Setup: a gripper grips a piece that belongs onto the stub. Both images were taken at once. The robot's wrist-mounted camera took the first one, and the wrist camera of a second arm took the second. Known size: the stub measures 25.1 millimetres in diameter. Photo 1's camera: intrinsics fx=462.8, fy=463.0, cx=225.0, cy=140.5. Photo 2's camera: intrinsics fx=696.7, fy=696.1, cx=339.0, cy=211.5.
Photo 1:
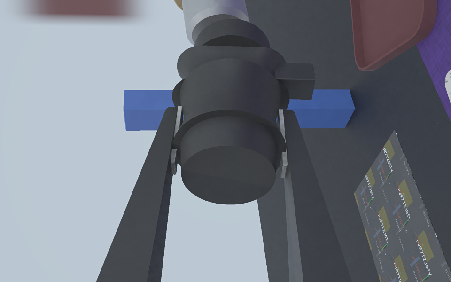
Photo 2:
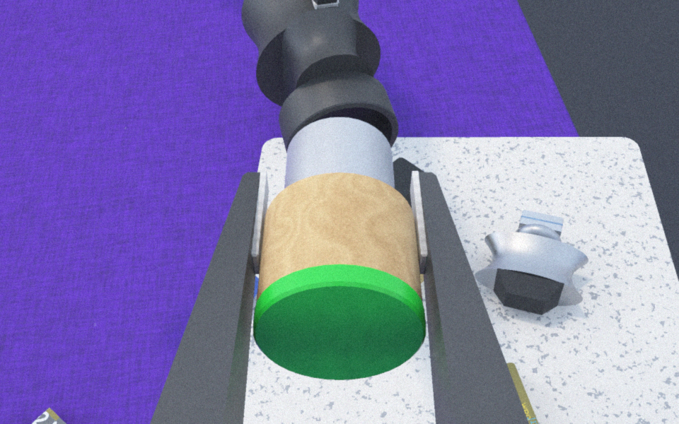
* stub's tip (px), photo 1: (218, 33)
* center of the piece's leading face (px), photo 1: (232, 51)
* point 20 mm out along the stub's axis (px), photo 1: (226, 75)
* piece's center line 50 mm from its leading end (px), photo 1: (229, 149)
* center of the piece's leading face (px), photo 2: (343, 142)
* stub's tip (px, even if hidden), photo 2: (339, 153)
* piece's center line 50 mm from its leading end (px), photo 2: (301, 11)
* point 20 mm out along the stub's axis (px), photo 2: (339, 101)
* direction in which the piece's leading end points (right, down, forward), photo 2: [0.24, 0.81, -0.53]
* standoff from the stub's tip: 0.85 cm
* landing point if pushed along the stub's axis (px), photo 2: (343, 165)
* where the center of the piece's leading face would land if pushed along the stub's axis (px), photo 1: (228, 34)

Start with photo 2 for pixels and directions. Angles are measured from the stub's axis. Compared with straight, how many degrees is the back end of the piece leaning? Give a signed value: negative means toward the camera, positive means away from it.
-11°

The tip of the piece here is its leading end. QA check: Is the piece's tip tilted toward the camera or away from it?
The tip is tilted 11° away from the camera.

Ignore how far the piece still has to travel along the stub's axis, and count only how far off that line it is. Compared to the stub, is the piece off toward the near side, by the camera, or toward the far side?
Toward the far side, 4.0 mm.

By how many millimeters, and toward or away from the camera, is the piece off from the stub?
4.0 mm away from the camera.

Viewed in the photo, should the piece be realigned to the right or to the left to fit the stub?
Left

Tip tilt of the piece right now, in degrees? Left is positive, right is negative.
-14°

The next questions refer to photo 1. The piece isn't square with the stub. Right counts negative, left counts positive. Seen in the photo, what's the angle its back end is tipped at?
8°
